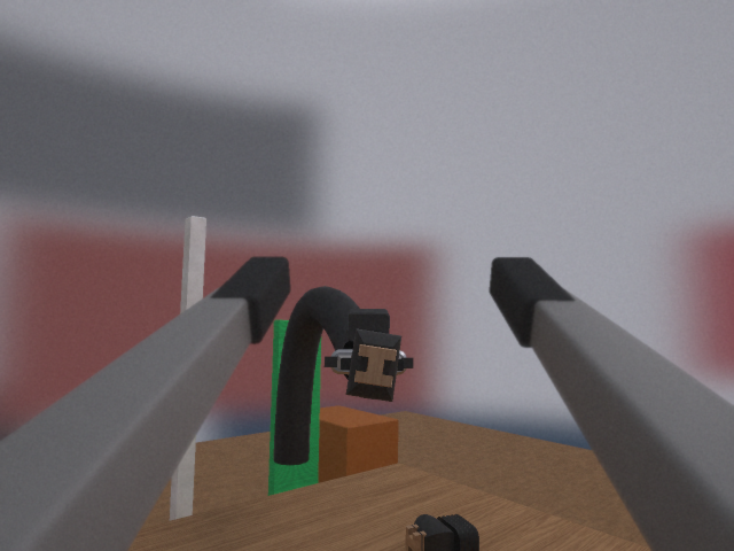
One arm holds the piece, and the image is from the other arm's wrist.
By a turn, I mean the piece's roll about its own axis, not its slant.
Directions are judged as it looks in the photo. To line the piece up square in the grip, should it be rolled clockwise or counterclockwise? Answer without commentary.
Counterclockwise
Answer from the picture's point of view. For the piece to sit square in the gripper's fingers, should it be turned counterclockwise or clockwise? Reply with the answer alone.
Counterclockwise
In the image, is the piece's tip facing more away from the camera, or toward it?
Toward
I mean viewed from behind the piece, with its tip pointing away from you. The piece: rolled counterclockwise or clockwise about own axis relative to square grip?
Counterclockwise
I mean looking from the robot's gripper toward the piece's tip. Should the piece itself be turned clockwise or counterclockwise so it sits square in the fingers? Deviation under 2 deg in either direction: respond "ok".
Clockwise
